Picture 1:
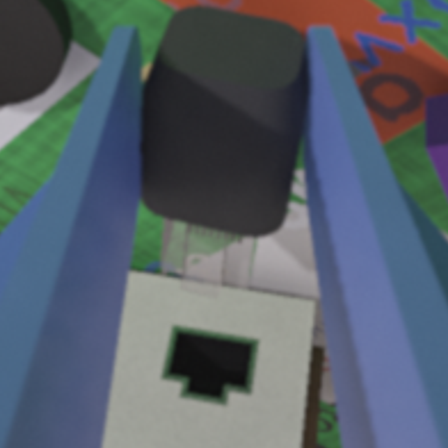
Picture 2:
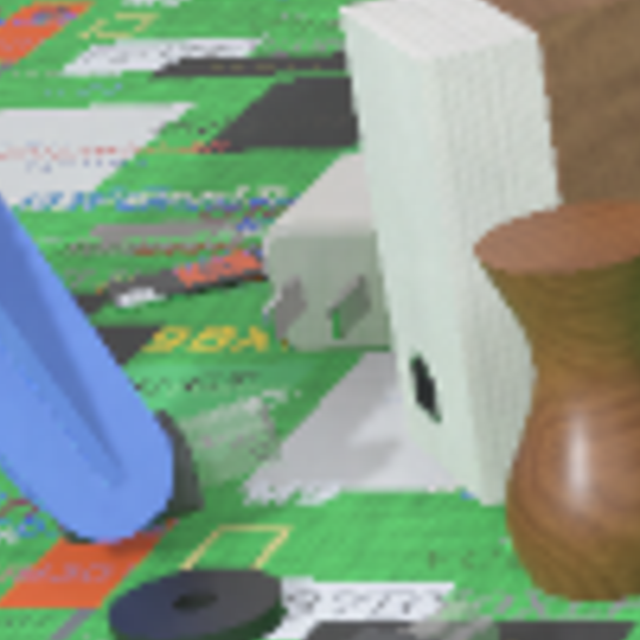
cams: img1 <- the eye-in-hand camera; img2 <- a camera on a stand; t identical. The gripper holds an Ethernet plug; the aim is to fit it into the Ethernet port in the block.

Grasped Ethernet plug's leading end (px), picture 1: (209, 260)
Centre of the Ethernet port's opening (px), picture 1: (210, 358)
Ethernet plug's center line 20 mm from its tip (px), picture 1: (219, 159)
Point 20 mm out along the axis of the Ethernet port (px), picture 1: (210, 289)
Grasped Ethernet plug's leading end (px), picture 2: (271, 431)
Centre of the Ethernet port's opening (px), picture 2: (425, 391)
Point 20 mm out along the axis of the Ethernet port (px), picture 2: (313, 420)
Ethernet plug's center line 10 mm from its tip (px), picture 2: (214, 449)
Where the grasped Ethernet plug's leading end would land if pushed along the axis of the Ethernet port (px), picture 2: (425, 391)
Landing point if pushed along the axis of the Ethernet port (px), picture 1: (209, 359)
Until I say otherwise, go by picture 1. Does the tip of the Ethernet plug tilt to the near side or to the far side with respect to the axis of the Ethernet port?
Near side
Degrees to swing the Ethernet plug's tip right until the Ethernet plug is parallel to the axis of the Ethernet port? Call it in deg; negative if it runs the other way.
+3.9
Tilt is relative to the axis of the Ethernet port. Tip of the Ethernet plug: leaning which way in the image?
Left
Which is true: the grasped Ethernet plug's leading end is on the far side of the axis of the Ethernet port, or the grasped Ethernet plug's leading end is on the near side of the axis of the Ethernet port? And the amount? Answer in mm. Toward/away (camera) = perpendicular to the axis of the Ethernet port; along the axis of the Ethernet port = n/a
Near side, 0.1 mm
